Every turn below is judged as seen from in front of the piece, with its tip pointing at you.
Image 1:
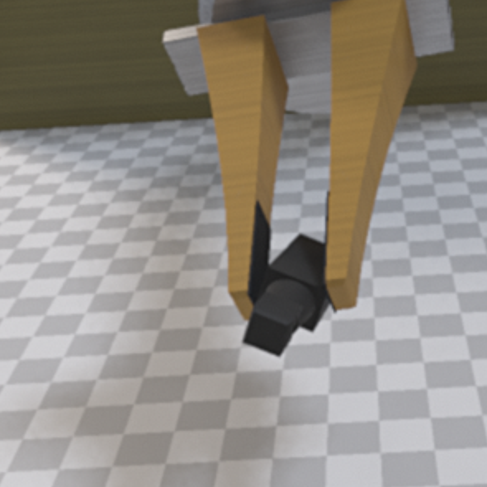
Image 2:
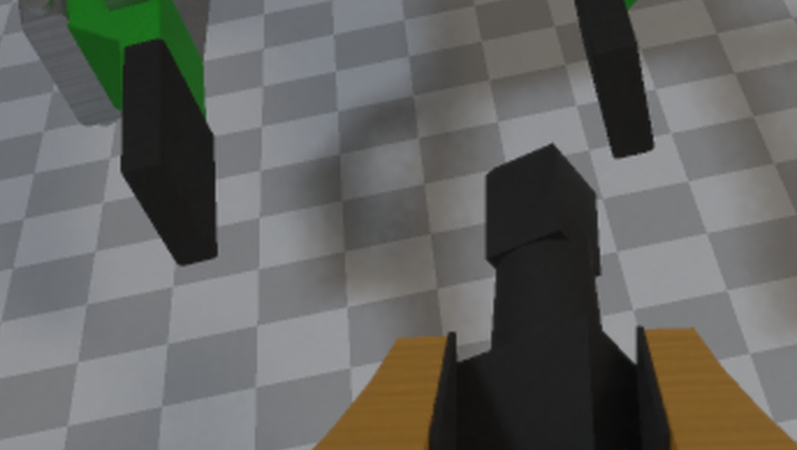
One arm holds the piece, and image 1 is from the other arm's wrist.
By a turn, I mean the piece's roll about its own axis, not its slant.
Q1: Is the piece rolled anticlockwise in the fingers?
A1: No
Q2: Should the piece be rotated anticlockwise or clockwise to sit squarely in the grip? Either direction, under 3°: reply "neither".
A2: Anticlockwise
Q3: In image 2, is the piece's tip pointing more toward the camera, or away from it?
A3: Away
